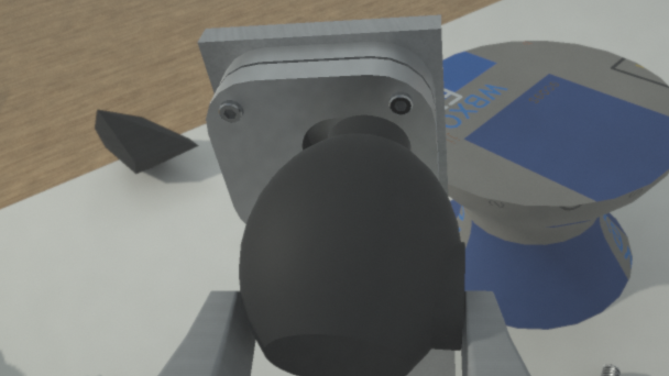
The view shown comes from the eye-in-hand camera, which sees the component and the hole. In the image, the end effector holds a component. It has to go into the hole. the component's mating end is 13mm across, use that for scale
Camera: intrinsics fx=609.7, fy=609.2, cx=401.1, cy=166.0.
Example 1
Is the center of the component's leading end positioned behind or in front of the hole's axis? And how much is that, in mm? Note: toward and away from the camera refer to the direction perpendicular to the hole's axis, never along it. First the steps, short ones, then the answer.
Leading end at (369, 141), hole at (340, 149)
Gap along the axis ≈ 9.1 mm
Pushed straight in, it lands at (373, 108)
Its miss has a component of 45.7 px toward the viewer
Scale that way ≈ 4.66 px/mm
Offset = 45.7 / 4.66 = 9.8 mm
Answer: in front, 9.8 mm
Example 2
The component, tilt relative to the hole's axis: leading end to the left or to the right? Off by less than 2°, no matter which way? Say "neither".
neither
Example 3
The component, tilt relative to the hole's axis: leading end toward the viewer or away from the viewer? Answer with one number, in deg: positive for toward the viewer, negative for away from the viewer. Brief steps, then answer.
Leading end at (369, 141)
30 mm back along its center line: (342, 325)
If it were straight, that would be at (350, 296)
The difference has a component of 35.8 px away from the viewer
At about 5.02 px/mm, that's 35.8 / 5.02 = 7.1 mm
Its tail end leans asin(7.1 / 30) = 14° that way, so its leading end points toward the viewer
Answer: 14
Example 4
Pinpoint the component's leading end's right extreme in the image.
(408, 147)
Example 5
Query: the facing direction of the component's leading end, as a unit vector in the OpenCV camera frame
[0.08, -0.80, 0.60]
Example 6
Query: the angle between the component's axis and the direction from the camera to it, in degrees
52°
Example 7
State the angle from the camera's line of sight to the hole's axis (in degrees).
39°
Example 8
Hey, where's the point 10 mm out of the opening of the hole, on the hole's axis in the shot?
(333, 187)
